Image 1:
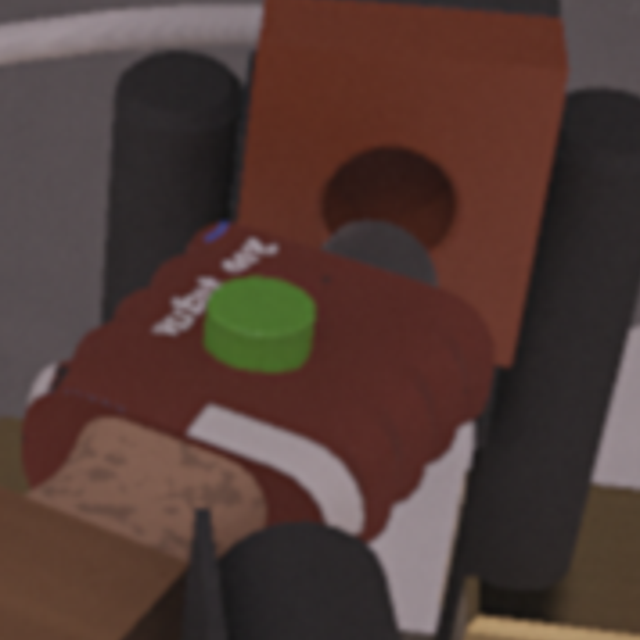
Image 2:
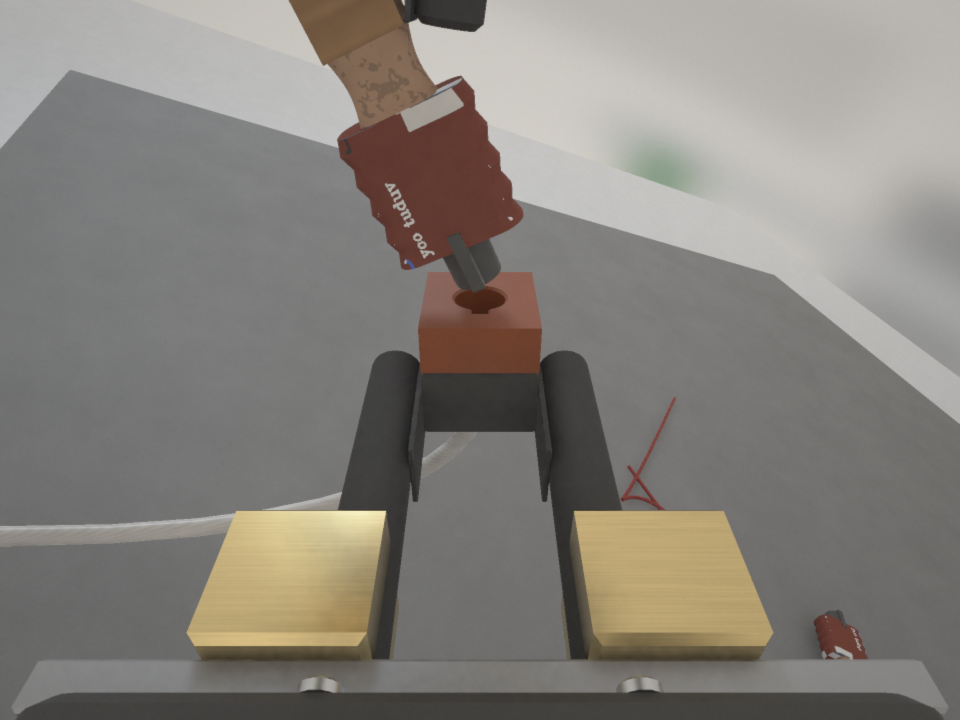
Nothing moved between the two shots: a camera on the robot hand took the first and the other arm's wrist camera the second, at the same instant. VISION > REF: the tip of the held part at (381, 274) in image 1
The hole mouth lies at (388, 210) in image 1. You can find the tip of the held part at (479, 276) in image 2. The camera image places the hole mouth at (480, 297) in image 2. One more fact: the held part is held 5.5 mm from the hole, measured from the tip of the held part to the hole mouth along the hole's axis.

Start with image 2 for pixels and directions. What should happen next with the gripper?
Swing the held part's rear end 23 degrees right and 2 degrees away from the camera, pivoting on its tip. Move the held part 2.4 mm away from the camera. Then slide it straight in.
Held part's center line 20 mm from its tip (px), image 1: (256, 405)
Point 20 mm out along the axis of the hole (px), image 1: (385, 349)
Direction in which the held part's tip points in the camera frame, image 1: [0.56, -0.50, 0.66]
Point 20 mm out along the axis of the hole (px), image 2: (480, 194)
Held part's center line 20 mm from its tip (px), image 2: (432, 177)
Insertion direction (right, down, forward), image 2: [0.00, 0.85, 0.53]
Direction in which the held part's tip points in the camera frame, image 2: [0.40, 0.76, 0.51]
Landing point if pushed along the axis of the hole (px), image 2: (479, 303)
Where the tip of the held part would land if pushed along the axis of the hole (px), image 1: (382, 238)
